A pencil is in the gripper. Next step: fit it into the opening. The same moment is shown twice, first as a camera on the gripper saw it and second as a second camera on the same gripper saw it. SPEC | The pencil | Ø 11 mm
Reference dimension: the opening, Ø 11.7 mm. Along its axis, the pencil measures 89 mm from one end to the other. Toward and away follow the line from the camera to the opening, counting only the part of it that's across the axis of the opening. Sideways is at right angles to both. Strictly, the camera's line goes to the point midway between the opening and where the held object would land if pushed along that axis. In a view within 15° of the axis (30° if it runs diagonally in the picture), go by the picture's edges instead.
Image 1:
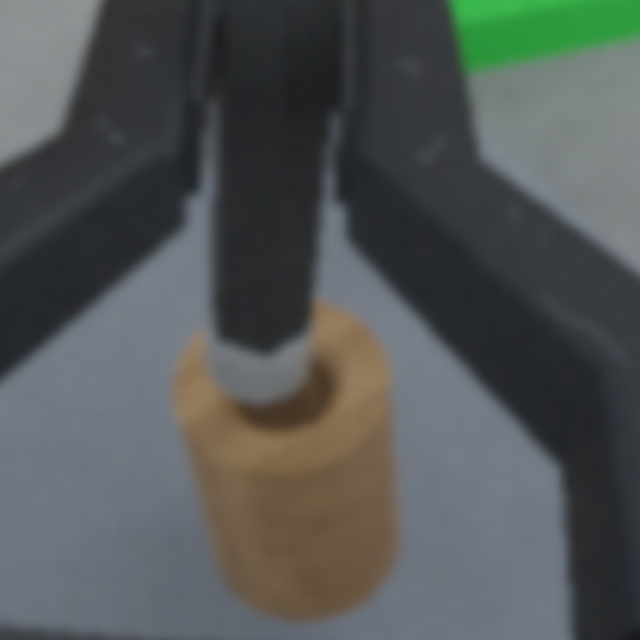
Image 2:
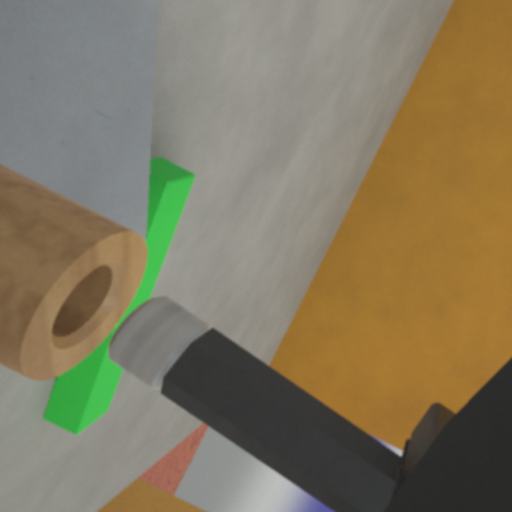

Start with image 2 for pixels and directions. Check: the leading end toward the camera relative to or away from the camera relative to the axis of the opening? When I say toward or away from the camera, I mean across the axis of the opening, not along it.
Toward

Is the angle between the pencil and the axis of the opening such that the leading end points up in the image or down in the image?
Up

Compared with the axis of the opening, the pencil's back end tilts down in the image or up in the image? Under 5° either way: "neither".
Down

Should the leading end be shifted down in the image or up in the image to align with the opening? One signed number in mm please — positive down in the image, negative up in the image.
0.3

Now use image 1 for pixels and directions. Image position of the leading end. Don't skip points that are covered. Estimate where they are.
(256, 363)

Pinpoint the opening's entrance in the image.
(280, 381)

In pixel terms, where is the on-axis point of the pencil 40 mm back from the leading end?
(272, 99)

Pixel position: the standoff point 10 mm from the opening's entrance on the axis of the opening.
(272, 328)

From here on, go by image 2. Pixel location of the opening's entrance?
(91, 304)

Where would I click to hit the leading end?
(134, 323)

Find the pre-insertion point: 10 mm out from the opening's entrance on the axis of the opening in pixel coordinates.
(153, 335)

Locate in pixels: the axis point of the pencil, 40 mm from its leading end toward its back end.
(368, 483)

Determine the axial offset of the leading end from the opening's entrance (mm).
8.1 mm

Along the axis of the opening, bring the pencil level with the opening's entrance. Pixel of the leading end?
(81, 297)

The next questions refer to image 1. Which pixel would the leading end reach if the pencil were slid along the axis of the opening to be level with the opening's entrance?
(263, 405)
